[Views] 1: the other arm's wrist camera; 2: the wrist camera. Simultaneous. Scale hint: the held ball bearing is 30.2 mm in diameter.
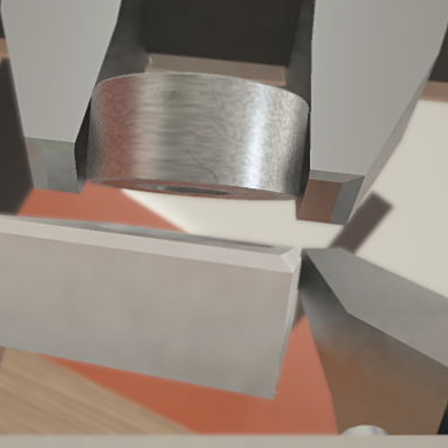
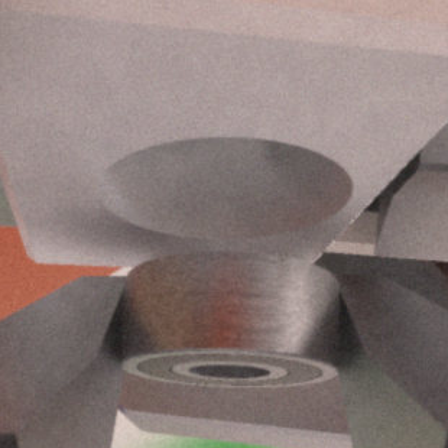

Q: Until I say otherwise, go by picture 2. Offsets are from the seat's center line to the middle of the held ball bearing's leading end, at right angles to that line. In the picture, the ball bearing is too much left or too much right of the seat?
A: Too much right
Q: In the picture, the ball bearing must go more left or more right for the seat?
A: More left
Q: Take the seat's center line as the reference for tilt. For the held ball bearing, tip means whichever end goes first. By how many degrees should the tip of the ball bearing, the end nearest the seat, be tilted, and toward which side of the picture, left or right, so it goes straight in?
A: 2° to the left
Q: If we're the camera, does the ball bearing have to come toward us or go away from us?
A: toward us
